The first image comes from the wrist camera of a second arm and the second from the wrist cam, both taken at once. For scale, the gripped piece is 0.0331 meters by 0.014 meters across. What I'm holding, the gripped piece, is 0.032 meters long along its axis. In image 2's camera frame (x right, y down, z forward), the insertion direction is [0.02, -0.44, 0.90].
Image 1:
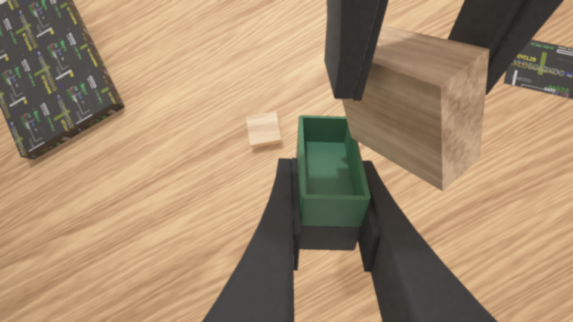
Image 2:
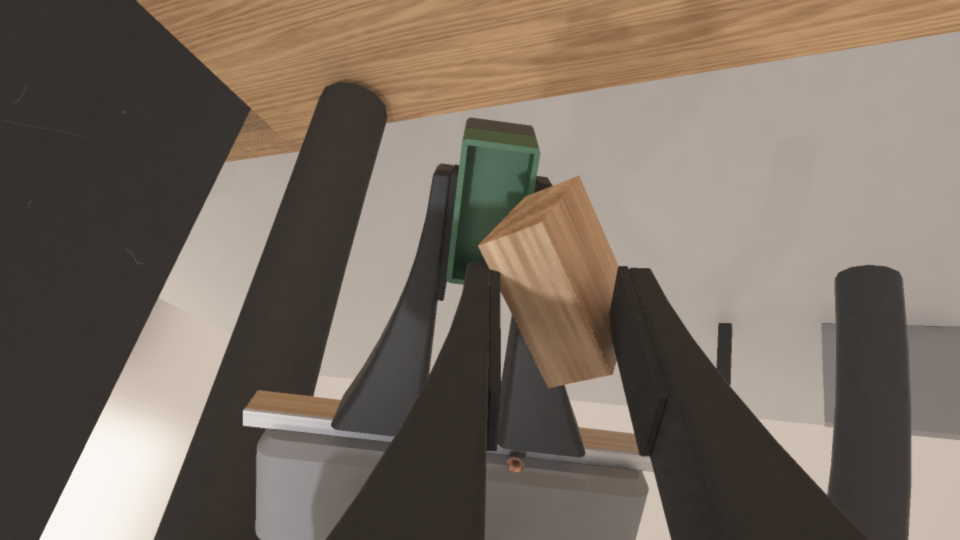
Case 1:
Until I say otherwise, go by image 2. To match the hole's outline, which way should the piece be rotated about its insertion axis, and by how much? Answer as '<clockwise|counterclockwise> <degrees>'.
clockwise 35
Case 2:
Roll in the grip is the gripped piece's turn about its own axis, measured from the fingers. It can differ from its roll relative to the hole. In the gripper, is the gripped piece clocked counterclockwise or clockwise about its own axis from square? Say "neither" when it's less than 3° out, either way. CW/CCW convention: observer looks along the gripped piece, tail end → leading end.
Counterclockwise
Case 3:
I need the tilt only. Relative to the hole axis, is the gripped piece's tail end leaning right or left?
Left
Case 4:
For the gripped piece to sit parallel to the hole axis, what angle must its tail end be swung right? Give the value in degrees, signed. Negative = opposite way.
19
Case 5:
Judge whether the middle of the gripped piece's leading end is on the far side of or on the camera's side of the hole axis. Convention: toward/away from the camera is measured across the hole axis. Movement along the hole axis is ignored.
Far side
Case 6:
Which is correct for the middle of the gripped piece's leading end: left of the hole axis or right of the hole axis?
Right
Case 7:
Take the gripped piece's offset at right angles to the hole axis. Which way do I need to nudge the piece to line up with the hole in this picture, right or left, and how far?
Left, 20 mm
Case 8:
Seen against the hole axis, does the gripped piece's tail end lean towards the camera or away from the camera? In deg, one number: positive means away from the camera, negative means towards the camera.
-5
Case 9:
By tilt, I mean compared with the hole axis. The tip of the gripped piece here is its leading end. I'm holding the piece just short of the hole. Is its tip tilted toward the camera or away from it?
Away from the camera.
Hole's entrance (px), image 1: (330,151)
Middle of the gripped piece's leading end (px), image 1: (409,147)
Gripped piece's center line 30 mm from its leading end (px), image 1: (399,54)
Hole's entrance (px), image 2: (490,219)
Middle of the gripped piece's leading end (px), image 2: (579,249)
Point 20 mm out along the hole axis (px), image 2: (490,254)
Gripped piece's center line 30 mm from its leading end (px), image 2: (547,306)
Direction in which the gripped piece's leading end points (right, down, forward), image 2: [0.36, -0.40, 0.85]
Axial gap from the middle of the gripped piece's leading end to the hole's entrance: 5 mm
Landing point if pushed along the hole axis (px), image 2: (577,241)
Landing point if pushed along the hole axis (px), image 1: (404,160)
